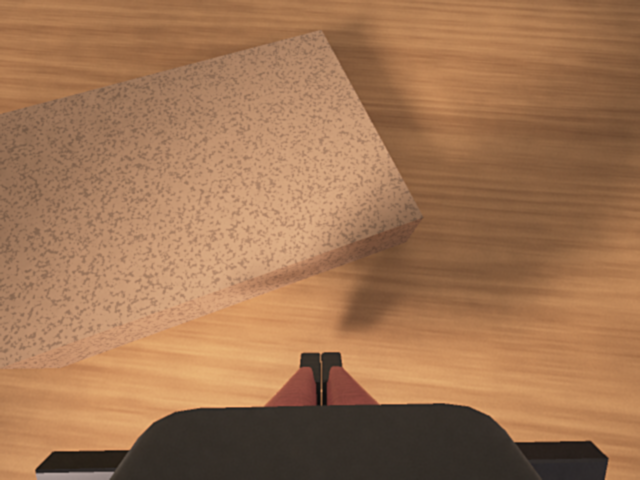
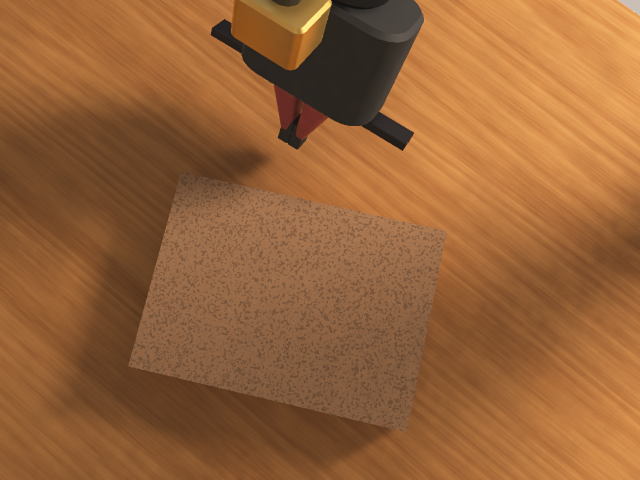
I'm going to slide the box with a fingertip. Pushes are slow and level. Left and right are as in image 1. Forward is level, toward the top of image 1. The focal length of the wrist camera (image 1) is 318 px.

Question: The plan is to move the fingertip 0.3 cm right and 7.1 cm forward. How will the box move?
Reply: It slides, and turns counterclockwise by about 15° (seen from above).
